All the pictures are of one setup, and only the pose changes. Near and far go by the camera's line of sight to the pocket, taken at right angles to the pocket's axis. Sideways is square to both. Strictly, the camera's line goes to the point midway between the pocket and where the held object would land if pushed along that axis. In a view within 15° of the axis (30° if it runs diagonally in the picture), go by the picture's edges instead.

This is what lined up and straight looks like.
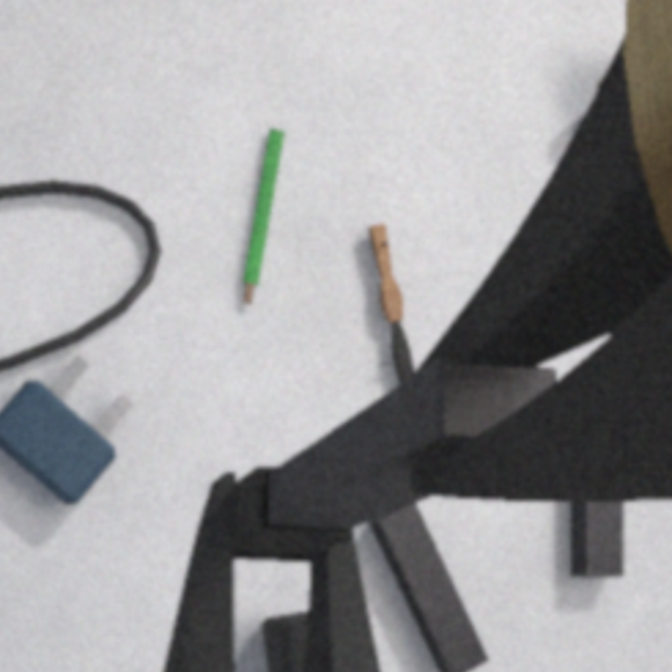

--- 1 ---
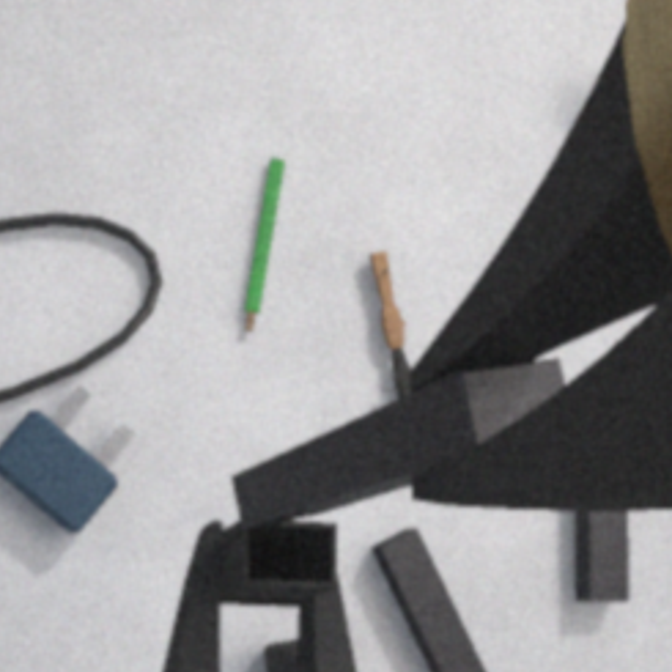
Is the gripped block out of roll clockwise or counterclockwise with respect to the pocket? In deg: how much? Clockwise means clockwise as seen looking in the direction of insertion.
counterclockwise, 13.6°

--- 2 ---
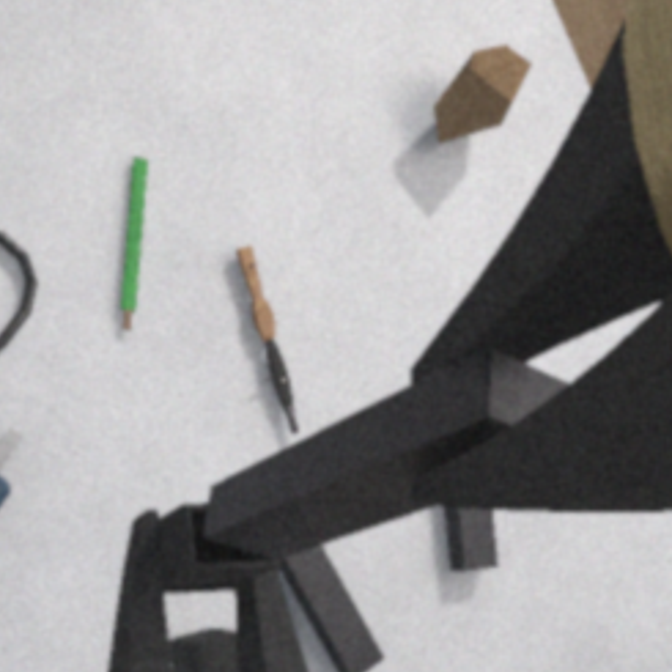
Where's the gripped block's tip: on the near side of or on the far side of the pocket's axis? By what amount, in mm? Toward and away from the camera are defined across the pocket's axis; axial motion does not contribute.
near side, 2 mm
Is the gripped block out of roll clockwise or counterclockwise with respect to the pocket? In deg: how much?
clockwise, 15.5°
